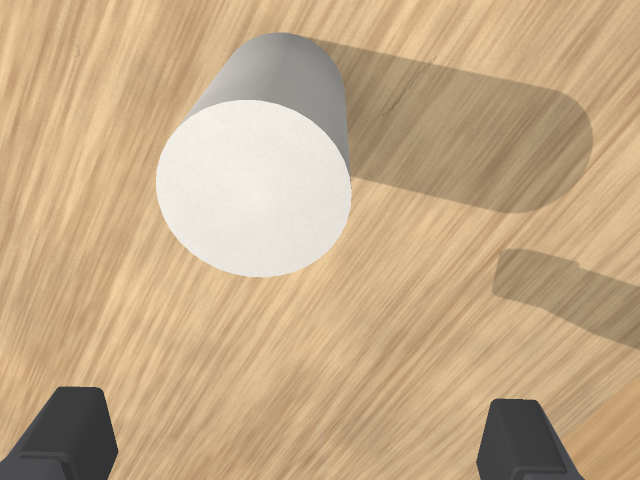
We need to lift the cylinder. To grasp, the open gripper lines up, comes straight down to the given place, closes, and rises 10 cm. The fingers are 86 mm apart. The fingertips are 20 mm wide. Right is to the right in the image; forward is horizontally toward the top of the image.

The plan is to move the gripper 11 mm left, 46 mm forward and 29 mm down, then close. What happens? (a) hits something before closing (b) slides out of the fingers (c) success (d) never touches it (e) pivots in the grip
d
